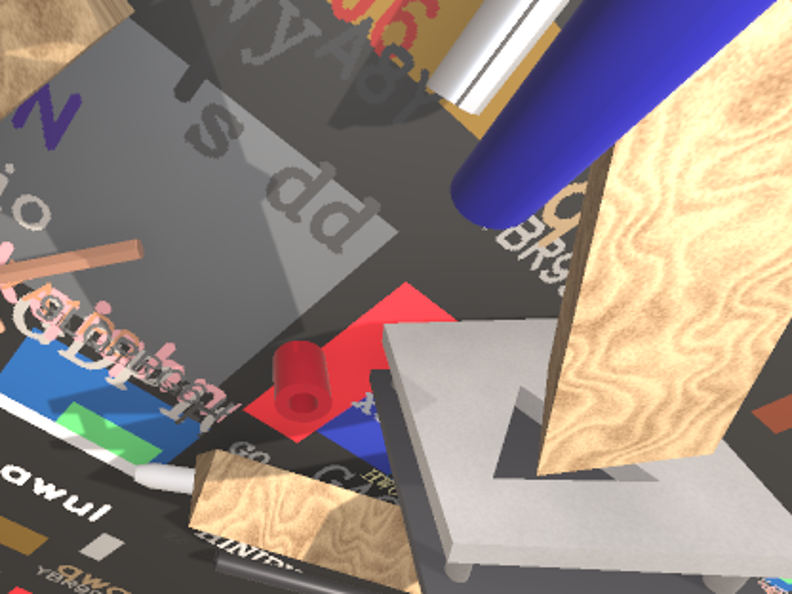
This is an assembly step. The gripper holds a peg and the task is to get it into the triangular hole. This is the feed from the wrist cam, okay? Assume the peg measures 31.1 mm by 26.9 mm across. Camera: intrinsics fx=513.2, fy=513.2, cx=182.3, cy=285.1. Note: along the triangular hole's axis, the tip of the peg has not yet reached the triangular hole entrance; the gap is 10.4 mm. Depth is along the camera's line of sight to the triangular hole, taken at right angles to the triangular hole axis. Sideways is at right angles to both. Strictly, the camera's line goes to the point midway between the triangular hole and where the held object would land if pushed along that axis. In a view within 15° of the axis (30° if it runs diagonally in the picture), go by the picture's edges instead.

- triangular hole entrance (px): x=554, y=444
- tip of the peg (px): x=594, y=427
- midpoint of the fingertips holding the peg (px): x=641, y=189
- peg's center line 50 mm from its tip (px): x=657, y=231
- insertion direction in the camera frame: [0.14, 0.82, 0.56]
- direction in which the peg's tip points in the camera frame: [0.27, 0.77, 0.58]
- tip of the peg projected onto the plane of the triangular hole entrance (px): x=579, y=458
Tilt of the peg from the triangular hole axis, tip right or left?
right
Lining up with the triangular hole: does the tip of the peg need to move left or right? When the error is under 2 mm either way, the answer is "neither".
left
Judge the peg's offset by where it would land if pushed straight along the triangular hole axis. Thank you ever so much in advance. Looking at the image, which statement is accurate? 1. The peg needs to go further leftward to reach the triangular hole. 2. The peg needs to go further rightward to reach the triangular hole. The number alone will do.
1
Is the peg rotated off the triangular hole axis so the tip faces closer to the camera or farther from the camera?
farther
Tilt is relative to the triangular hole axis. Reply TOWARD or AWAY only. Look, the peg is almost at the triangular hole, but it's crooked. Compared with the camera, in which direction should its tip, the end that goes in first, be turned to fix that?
TOWARD
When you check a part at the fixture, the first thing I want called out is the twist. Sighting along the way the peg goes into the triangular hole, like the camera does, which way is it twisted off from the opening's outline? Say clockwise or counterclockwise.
counterclockwise
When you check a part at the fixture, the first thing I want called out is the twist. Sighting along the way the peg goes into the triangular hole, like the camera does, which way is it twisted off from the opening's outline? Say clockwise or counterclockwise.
counterclockwise
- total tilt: 9 degrees
